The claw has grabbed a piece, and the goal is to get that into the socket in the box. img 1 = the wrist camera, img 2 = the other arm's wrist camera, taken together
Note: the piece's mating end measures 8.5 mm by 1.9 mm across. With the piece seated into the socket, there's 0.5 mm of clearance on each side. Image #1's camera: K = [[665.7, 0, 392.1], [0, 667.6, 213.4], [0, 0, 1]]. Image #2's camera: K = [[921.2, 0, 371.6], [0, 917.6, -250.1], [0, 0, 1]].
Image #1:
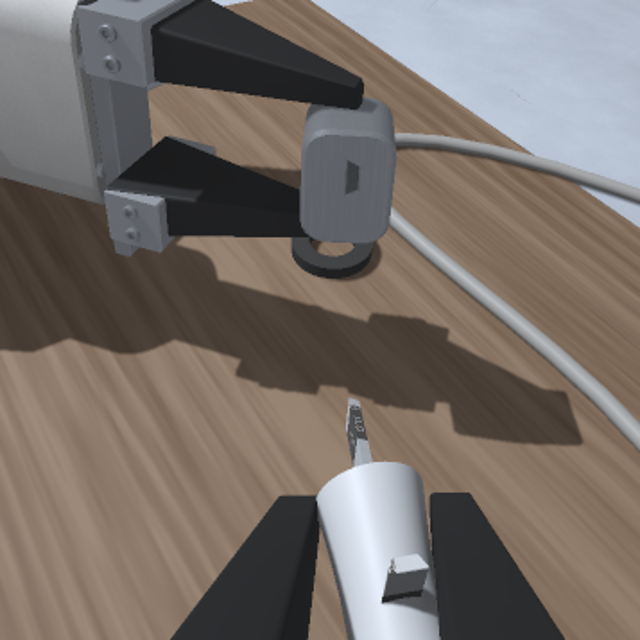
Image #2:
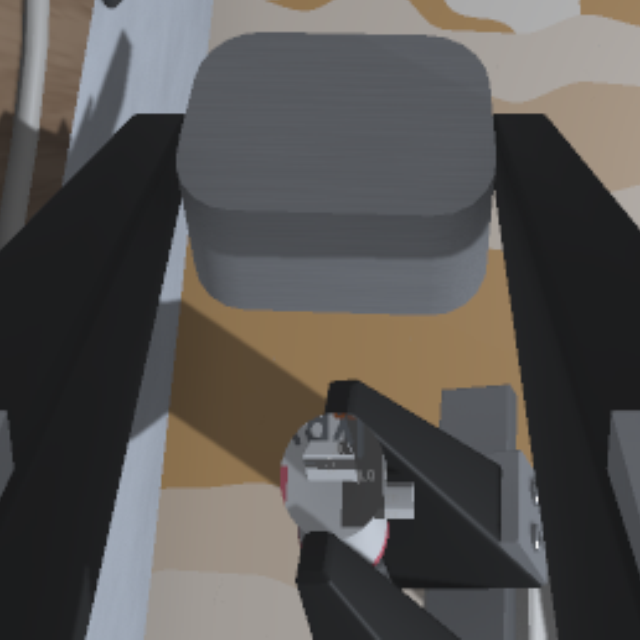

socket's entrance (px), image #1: (352, 179)
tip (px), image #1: (352, 411)
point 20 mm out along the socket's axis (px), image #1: (351, 225)
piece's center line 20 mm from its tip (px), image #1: (373, 514)
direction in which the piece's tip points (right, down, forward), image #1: [-0.21, -0.58, 0.79]
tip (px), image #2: (328, 448)
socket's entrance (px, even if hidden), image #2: (375, 210)
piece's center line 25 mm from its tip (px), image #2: (335, 485)
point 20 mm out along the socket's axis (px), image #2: (377, 299)
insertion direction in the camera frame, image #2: [-0.01, -0.86, -0.51]
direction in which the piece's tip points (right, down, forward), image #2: [-0.02, -0.76, -0.65]
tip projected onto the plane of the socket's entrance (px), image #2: (310, 202)
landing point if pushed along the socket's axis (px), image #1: (354, 206)
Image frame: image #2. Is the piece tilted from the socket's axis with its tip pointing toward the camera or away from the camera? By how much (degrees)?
10 degrees toward
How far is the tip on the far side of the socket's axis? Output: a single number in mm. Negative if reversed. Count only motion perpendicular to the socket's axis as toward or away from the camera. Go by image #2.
2
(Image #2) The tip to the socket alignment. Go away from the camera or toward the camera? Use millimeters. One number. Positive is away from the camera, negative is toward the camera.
-2
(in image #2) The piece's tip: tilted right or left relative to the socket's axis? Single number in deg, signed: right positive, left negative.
-1
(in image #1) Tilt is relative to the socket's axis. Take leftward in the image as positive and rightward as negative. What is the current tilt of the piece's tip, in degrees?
10°
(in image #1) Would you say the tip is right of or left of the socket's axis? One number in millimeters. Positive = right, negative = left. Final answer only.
0
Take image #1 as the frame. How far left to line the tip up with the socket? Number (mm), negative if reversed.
0
